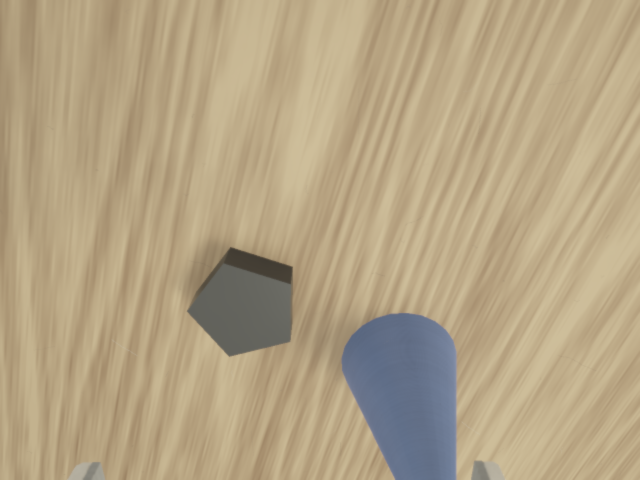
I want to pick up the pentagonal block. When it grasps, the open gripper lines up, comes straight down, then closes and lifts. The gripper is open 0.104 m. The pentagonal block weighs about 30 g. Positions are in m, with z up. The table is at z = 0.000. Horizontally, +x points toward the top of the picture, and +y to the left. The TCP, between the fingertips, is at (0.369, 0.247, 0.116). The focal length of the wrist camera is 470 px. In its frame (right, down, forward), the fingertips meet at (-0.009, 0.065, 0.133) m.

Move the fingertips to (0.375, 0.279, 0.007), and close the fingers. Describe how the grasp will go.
It's held firmly, and lifts cleanly.
